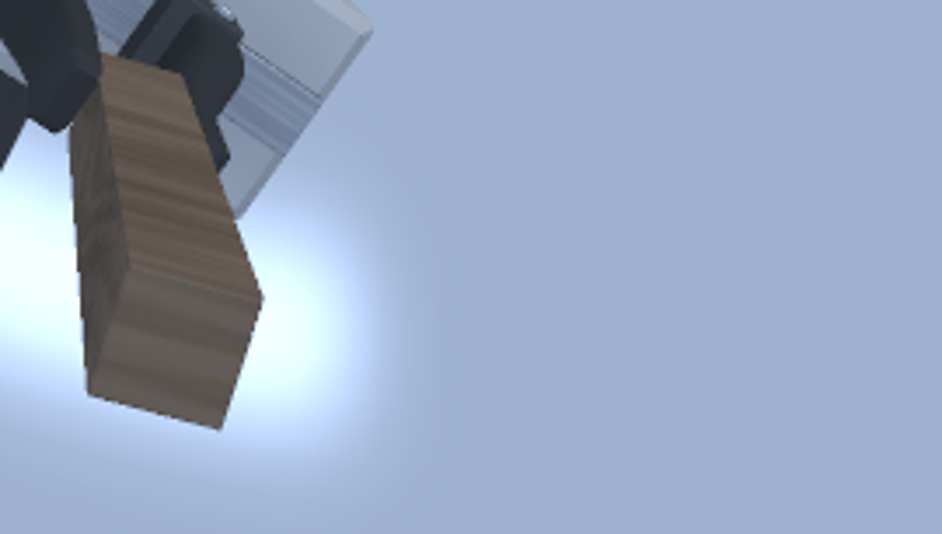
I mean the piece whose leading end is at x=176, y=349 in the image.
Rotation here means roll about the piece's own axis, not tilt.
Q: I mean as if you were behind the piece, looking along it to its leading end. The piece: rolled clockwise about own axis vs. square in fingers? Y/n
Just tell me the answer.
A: yes
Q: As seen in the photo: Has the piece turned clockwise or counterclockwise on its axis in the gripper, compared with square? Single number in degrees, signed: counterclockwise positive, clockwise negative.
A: 18
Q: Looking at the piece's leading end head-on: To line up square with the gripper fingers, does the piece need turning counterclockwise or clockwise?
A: clockwise
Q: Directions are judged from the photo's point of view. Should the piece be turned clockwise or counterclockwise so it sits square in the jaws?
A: clockwise
